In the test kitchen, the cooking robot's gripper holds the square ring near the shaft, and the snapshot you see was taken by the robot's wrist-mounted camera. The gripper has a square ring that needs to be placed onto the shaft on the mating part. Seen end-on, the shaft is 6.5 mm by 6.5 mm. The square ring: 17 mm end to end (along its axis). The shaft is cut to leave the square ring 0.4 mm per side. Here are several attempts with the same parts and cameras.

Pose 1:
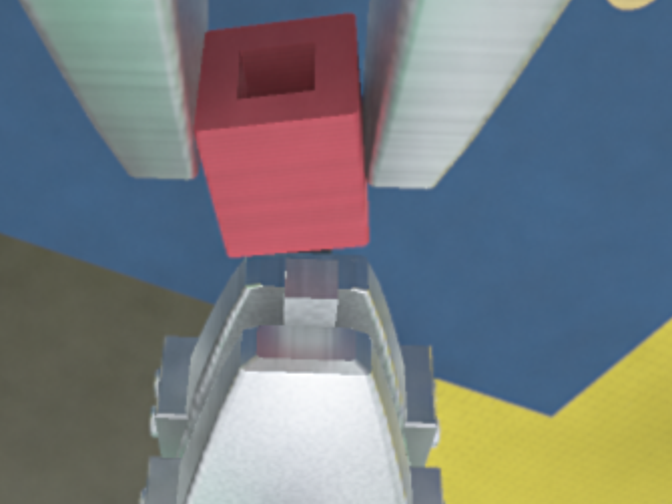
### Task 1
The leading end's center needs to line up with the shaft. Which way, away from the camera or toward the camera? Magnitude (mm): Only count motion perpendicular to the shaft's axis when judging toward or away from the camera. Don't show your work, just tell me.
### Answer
away, 0.3 mm

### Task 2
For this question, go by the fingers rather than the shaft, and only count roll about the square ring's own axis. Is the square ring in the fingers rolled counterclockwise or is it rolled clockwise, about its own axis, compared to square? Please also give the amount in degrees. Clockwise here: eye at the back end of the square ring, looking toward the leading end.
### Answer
0°
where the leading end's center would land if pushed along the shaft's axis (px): [294, 279]

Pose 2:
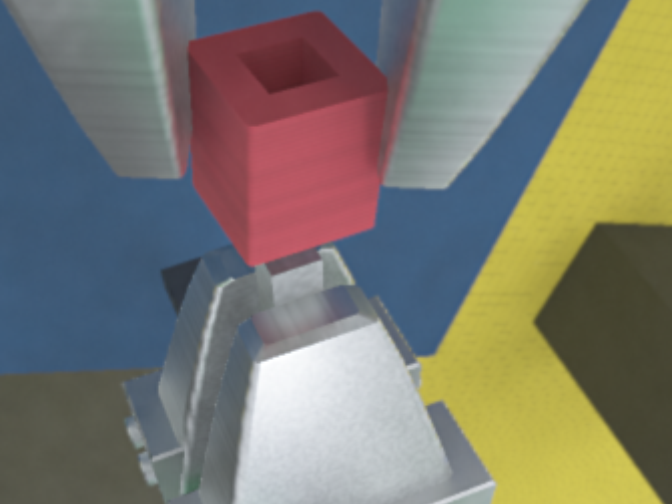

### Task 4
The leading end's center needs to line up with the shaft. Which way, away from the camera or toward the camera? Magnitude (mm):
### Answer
away, 1.5 mm

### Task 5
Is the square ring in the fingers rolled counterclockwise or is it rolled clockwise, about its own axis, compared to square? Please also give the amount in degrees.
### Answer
counterclockwise, 28°
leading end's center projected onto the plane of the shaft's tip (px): [285, 259]

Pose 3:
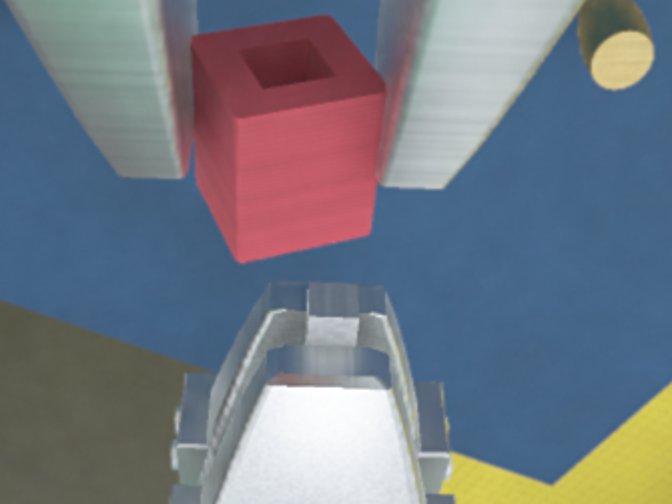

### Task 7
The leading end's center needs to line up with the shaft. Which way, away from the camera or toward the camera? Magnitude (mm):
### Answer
away, 5.1 mm

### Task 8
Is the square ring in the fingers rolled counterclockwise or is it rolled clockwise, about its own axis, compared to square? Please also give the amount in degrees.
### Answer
counterclockwise, 22°
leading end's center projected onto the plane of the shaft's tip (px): [276, 323]

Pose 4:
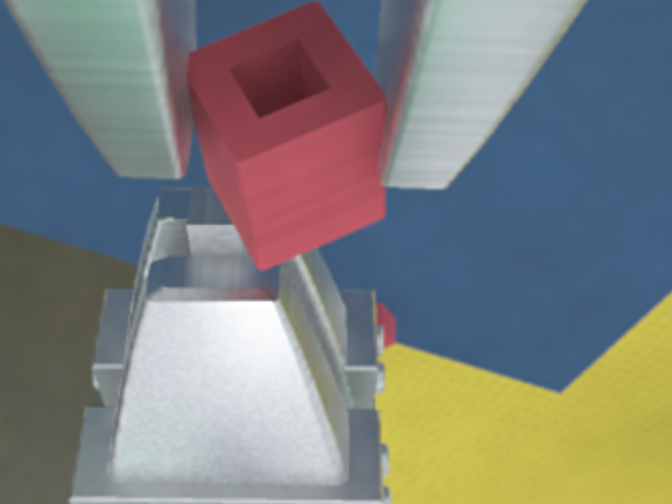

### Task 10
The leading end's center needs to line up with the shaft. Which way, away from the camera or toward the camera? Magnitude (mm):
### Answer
away, 6.0 mm

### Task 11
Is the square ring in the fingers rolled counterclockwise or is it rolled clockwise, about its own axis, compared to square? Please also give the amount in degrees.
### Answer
counterclockwise, 26°
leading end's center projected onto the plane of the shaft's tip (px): [294, 237]

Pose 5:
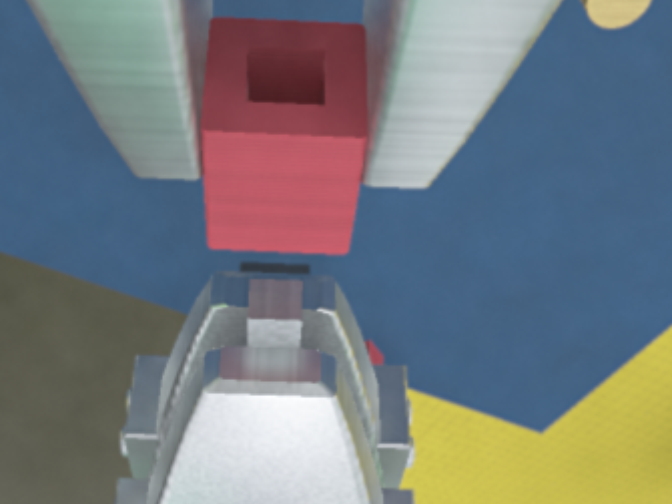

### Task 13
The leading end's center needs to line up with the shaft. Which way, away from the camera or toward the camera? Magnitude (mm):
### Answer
toward, 3.8 mm

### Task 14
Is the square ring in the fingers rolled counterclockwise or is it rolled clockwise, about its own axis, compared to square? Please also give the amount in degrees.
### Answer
0°
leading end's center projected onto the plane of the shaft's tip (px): [276, 276]

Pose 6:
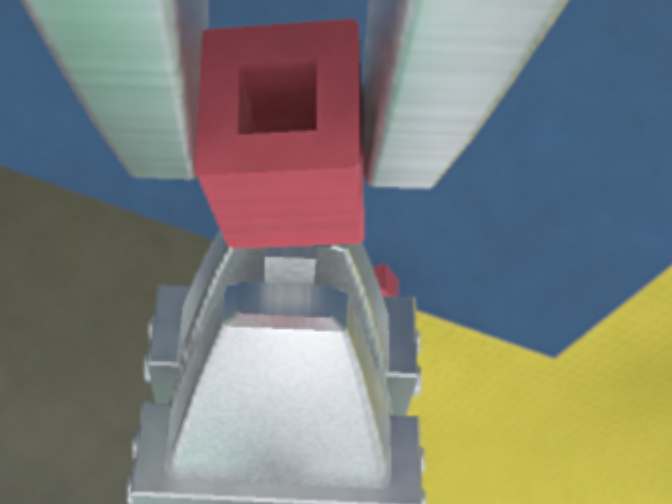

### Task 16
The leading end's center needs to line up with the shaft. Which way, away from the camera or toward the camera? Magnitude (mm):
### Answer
away, 4.3 mm

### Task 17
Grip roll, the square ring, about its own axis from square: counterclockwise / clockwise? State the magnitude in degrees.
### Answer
counterclockwise, 1°
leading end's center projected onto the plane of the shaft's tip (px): [291, 264]

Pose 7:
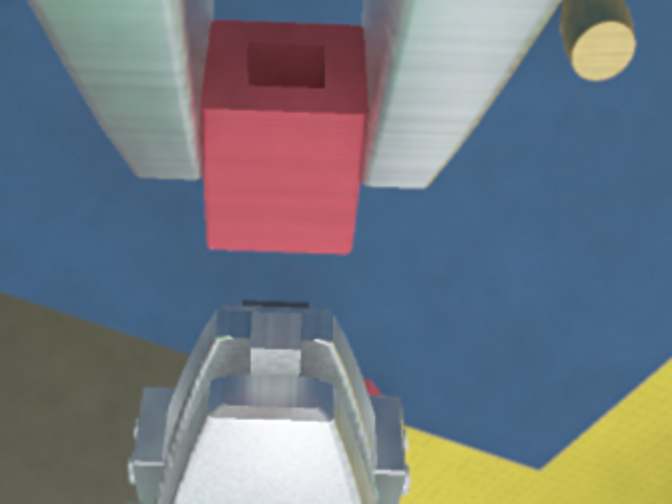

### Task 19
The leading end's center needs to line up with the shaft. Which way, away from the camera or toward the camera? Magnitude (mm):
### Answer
0.0 mm

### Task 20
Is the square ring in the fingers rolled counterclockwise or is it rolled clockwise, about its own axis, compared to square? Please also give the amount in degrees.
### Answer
0°
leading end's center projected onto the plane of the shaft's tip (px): [276, 330]

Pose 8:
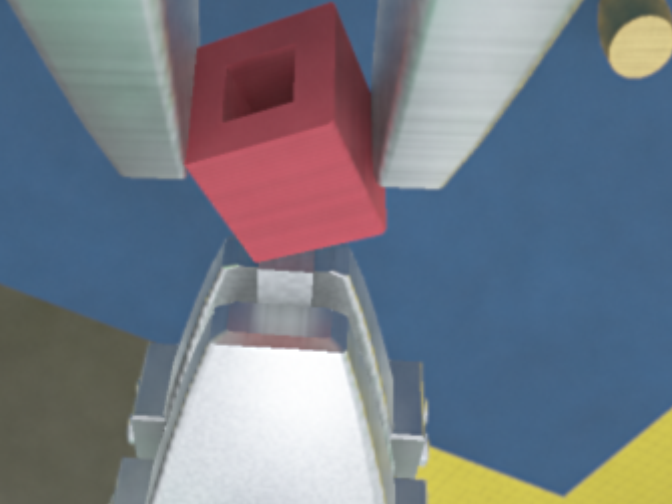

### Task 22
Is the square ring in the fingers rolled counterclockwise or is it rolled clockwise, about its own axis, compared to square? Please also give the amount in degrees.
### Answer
0°
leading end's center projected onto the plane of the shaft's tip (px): [314, 254]
